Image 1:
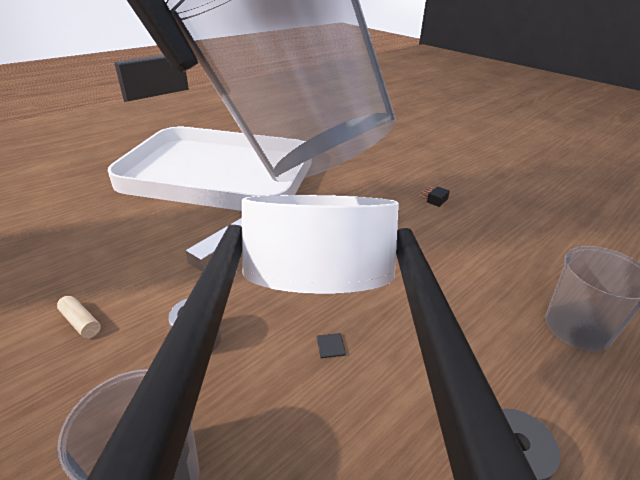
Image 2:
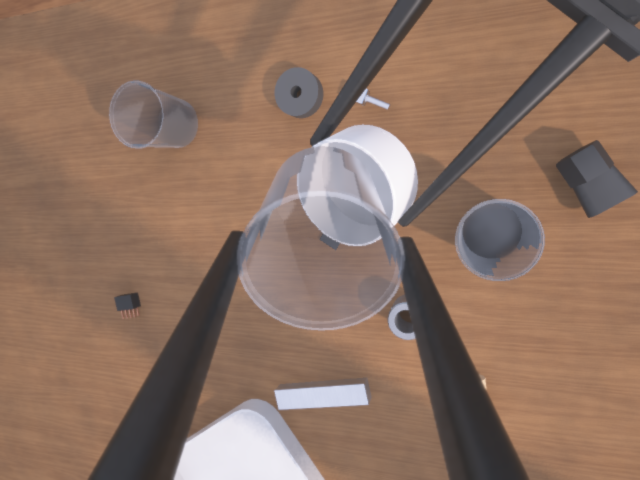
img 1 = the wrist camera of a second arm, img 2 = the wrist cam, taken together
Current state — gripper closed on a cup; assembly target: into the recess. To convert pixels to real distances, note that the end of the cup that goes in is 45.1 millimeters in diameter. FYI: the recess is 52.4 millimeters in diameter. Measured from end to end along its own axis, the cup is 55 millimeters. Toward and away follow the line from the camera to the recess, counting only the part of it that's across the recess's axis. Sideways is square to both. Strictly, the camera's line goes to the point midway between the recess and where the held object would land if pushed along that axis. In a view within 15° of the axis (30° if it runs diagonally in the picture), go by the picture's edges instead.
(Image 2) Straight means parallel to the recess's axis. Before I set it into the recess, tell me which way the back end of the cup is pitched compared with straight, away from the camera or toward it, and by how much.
Toward the camera by 25°
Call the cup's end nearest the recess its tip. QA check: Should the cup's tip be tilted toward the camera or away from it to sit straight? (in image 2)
The tip should be tilted 25° toward the camera.
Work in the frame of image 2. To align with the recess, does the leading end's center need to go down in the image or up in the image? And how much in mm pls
5 mm down
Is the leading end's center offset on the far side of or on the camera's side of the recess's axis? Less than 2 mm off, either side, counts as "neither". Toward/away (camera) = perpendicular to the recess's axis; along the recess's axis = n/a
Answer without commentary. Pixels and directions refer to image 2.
camera's side
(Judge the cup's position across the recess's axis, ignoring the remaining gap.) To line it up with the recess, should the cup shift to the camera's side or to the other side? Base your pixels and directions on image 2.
the other side
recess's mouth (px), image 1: (320, 199)
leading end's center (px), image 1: (331, 146)
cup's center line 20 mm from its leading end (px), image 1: (305, 89)
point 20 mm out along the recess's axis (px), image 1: (321, 142)
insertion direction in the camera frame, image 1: [-0.02, 0.99, 0.16]
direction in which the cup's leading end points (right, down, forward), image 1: [0.42, 0.80, 0.42]
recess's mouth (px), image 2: (342, 195)
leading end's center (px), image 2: (323, 196)
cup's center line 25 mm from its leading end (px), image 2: (322, 223)
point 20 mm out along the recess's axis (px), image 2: (320, 212)
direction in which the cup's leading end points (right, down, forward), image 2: [0.02, -0.51, 0.86]
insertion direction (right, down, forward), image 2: [0.54, -0.45, 0.71]
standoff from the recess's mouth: 18 mm
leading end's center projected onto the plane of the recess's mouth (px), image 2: (344, 181)
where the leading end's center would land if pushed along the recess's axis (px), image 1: (330, 201)
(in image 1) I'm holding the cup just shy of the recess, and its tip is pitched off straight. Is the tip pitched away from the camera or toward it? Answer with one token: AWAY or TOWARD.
AWAY
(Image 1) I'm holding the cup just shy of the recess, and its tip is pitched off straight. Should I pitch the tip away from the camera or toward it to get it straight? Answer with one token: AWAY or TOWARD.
TOWARD
